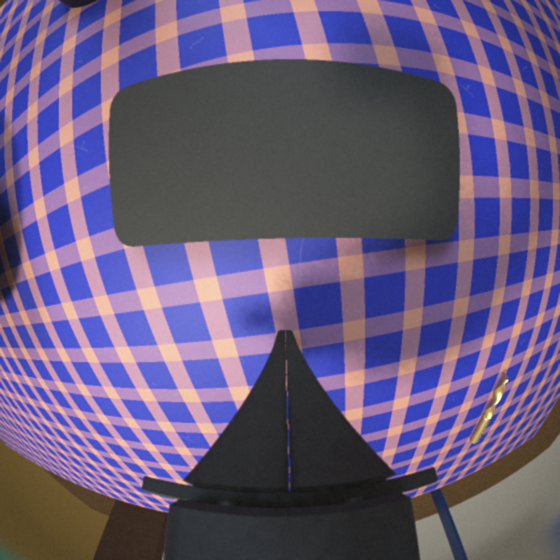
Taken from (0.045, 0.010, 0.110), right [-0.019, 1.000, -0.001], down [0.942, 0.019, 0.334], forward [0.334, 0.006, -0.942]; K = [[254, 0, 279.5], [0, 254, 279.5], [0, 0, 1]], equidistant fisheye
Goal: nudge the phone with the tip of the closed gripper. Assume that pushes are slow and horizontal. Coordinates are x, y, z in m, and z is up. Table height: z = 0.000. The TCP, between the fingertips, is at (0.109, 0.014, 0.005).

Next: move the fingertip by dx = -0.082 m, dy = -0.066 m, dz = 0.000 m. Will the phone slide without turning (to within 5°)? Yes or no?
No
